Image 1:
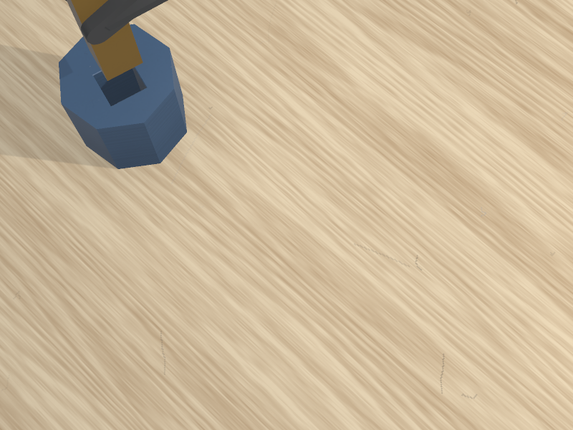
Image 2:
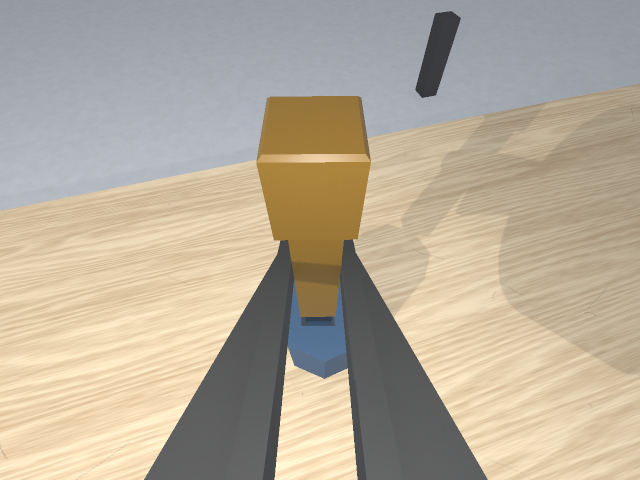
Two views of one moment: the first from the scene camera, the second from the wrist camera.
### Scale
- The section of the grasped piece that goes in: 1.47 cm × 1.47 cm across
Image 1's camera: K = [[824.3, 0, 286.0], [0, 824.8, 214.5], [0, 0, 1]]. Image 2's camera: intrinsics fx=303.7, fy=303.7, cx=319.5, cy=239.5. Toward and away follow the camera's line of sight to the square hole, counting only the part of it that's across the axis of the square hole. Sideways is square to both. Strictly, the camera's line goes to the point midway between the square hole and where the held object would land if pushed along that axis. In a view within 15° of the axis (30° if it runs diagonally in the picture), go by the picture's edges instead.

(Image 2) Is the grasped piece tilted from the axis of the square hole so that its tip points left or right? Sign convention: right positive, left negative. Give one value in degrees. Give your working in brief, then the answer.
Tip at [317, 300]
50 mm back along its center line: [316, 231]
If it were straight, that would be at [316, 231]
The difference has a component of 0.0 px right
At about 3.41 px/mm, that's 0.0 / 3.41 = 0.0 mm
Its rear end leans asin(0.0 / 50) = 0° that way
Answer: 0
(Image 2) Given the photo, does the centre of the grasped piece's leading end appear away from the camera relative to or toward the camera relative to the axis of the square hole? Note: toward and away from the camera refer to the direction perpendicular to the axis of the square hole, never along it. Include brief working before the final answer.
Image 2: tip at [317, 300], square hole at [318, 309]
Image 1: tip at [116, 56], square hole at [119, 81]
Let g be the gap along the axis, d the offset away from image 2's camera, and s the offset to the right in image 2
s ≈ 0.0 mm
In image 2 it looks 3.9 mm out along the axis: 0.37 g + 0.93 d = 3.9
In image 1 it looks 8.7 mm out along the axis: 0.51 g - 0.12 d + 0.85 s = 8.7
Solving: g = 16.5 mm, d = -2.4 mm
Answer: toward
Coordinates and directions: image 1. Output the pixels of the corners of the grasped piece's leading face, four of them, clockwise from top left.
[89, 50], [124, 32], [143, 62], [107, 81]
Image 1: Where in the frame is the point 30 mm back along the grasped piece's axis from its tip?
[97, 11]
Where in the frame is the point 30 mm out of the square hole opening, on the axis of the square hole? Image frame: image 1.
[102, 40]
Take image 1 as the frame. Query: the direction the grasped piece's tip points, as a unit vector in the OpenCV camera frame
[0.01, 0.32, 0.95]
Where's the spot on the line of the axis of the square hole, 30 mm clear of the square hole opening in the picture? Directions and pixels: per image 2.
[317, 280]
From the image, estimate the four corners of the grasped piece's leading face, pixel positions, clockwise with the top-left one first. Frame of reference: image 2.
[301, 284], [334, 284], [335, 316], [300, 316]
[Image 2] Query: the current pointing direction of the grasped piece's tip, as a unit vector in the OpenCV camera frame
[0.00, 0.57, 0.82]
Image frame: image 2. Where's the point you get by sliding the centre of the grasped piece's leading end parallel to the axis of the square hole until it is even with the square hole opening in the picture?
[318, 314]
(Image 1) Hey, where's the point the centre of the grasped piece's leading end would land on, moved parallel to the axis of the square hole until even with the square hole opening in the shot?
[125, 78]
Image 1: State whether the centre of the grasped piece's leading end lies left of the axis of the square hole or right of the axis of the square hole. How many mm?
right, 2.4 mm
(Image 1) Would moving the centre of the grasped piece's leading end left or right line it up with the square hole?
left
